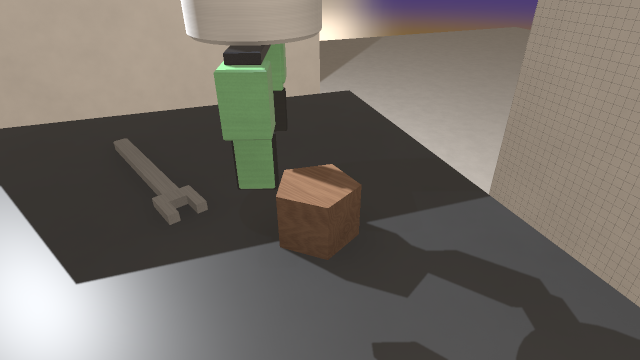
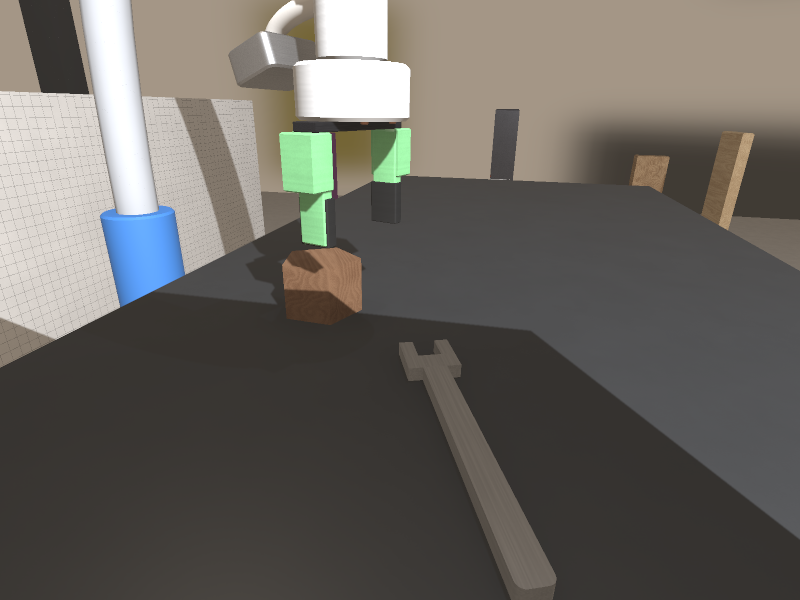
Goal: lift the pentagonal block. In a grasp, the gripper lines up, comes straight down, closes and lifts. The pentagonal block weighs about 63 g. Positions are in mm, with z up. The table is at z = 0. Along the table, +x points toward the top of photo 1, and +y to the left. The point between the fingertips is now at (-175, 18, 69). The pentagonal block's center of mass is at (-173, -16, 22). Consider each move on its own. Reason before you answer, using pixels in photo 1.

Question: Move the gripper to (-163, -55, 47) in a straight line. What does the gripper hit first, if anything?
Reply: Path of the gripper's tip: (266, 153) to (371, 172)
Height above the table: 69 mm to 47 mm
Nothing is in the way.
Answer: Nothing

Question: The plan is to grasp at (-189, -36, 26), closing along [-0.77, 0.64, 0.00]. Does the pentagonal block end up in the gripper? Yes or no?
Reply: Open fingertips: (310, 244) and (375, 195)
Their height above the table: 26 mm
Way in: clear.
The fingers overlap it by 18 mm from their tips.
Width at the pads: 43 mm
Once gripped, the pads press on it about 20° from head-on.
Weight: about 63 g
Center of mass: (316, 209), 23 mm horizontally from the middle of where it's gripped
The pads can hold that.
Answer: Yes

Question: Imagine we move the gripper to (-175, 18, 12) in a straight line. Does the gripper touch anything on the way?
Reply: Path of the gripper's tip: (266, 153) to (272, 222)
Height above the table: 69 mm to 12 mm
Nothing is in the way.
Answer: No

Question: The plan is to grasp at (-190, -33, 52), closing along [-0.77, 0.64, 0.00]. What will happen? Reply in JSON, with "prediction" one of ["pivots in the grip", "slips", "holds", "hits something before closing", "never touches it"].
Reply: Open fingertips: (304, 210) and (373, 164)
Their height above the table: 52 mm
Way in: clear.
Between the pads: nothing. They close 8 mm short of it.
Answer: {"prediction": "never touches it"}

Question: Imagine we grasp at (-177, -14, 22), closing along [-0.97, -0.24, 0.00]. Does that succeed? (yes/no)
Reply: Open fingertips: (304, 186) and (328, 245)
Their height above the table: 22 mm
Way in: clear.
The fingers overlap it by 22 mm from their tips.
Width at the pads: 57 mm
Once gripped, the pads press on it head-on.
Weight: about 63 g
Center of mass: (316, 209), 4 mm horizontally from the middle of where it's gripped
The pads can hold that.
Answer: yes

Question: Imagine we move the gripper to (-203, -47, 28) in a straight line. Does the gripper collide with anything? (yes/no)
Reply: Path of the gripper's tip: (266, 153) to (364, 226)
Height above the table: 69 mm to 28 mm
After 51 mm, a finger hits the pentagonal block at (334, 165).
Answer: yes
